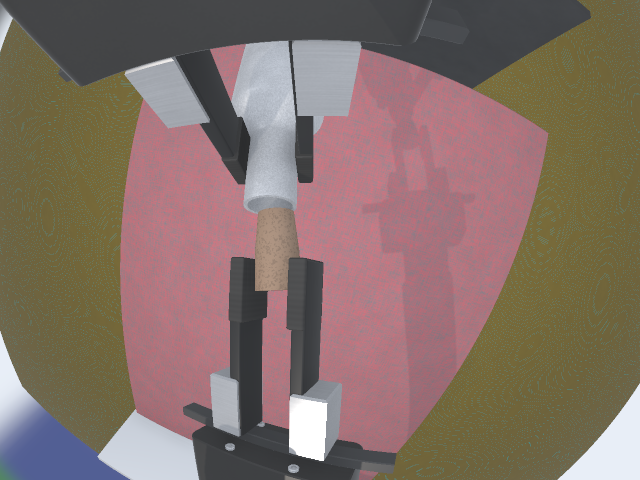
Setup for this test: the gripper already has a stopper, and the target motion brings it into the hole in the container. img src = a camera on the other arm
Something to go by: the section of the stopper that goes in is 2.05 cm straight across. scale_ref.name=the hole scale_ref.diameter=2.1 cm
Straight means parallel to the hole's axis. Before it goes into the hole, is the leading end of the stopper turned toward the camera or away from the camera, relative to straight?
toward
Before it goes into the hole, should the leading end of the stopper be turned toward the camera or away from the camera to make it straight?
away
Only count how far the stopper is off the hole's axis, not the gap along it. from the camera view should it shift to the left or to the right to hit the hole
to the left
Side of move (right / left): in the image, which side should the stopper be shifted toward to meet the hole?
Left
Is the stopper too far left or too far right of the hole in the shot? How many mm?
Right, 3.0 mm
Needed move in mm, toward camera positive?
4.3 mm
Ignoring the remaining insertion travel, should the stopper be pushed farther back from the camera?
No.
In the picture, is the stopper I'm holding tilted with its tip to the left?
Yes
